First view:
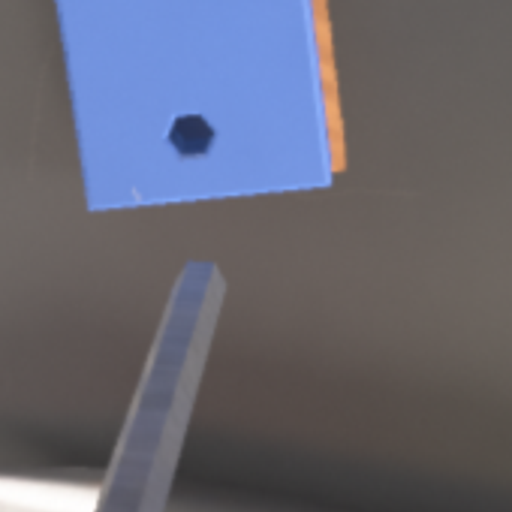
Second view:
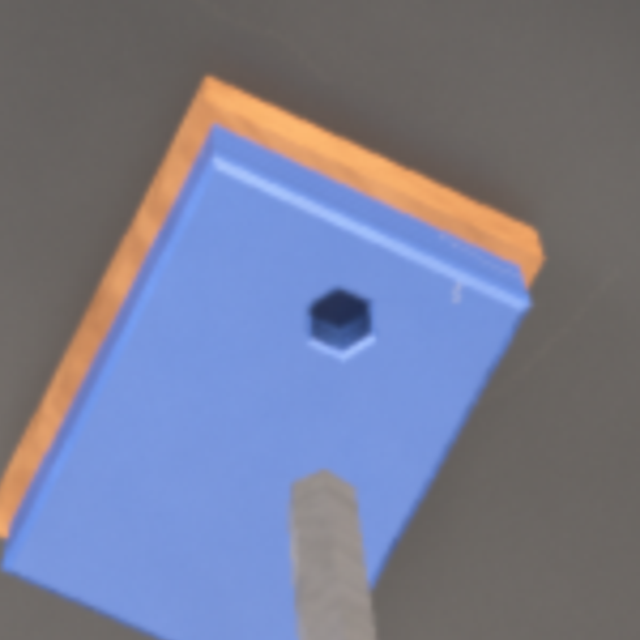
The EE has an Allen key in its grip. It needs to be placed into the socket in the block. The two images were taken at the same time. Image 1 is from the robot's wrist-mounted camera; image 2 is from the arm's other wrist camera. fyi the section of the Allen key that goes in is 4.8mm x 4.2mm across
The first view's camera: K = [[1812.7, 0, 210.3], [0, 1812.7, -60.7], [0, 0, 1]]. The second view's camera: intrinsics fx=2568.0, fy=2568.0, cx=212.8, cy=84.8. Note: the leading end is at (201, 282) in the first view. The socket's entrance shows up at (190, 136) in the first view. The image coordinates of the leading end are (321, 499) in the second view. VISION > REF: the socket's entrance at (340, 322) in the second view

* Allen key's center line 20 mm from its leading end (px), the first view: (172, 373)
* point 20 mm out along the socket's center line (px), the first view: (176, 200)
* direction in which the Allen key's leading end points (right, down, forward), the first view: [0.11, -0.19, 0.98]
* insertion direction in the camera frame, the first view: [0.06, -0.22, 0.97]
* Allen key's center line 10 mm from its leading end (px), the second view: (329, 578)
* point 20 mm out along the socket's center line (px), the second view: (350, 425)
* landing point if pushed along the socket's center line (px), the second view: (307, 288)
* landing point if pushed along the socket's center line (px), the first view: (224, 144)

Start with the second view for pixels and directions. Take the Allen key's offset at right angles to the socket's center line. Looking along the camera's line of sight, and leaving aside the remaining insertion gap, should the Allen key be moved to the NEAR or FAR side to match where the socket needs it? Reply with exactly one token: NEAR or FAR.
FAR

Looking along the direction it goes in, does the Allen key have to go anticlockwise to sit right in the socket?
Yes

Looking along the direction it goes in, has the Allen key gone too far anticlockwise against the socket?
No

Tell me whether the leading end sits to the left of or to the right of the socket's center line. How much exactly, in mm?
left, 2.4 mm

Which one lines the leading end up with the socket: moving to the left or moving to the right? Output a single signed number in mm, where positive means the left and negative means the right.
-2.4

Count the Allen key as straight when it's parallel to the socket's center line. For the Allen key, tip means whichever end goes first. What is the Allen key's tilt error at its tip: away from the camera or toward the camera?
The tip is off by 3° toward the camera.
